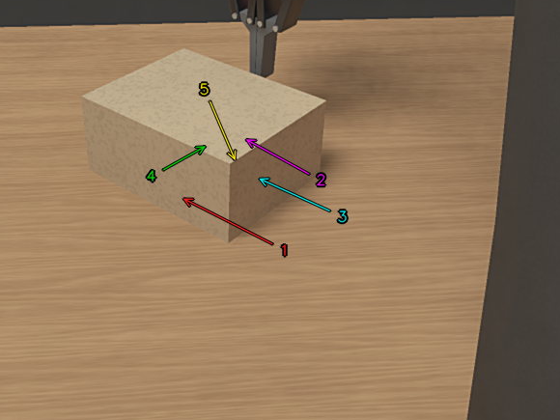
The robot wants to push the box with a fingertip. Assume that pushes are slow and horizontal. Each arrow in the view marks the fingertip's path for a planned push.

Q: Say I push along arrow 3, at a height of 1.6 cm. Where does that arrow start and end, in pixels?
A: From (329, 210) to (260, 179)

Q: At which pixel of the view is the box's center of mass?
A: (203, 136)

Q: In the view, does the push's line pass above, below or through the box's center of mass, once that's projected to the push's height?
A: Through it

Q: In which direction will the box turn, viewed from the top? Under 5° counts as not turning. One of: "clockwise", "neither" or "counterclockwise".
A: neither
